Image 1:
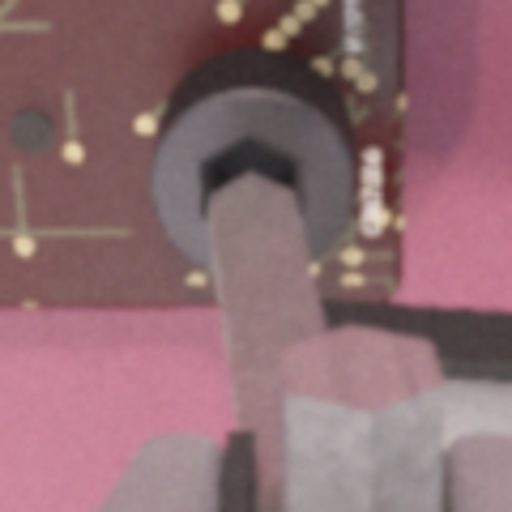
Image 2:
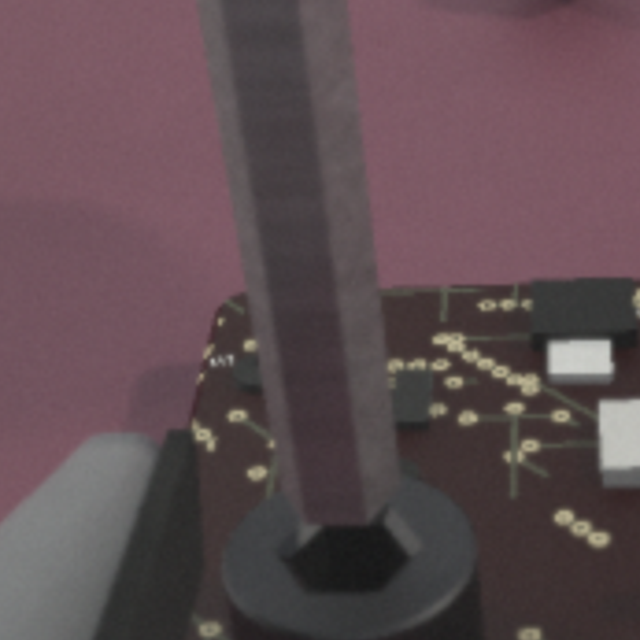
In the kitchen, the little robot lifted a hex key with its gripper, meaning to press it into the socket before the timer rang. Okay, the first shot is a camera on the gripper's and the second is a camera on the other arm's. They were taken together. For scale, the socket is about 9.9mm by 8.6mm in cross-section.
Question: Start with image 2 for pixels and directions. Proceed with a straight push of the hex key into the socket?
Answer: No. Swing the hex key's rear end 6 deg away from the viewer, pivoting on its leading end. Then guide it straight in.
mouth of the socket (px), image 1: [253, 189]
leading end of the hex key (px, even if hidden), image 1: [251, 215]
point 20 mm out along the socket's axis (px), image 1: [245, 280]
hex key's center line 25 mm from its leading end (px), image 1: [273, 336]
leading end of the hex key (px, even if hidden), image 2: [341, 492]
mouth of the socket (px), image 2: [348, 548]
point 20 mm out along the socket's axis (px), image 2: [323, 344]
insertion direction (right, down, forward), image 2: [0.05, 0.80, 0.60]
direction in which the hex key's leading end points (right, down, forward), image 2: [0.05, 0.73, 0.68]
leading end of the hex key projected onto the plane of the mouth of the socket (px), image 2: [348, 549]
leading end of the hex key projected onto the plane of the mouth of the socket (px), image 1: [253, 189]
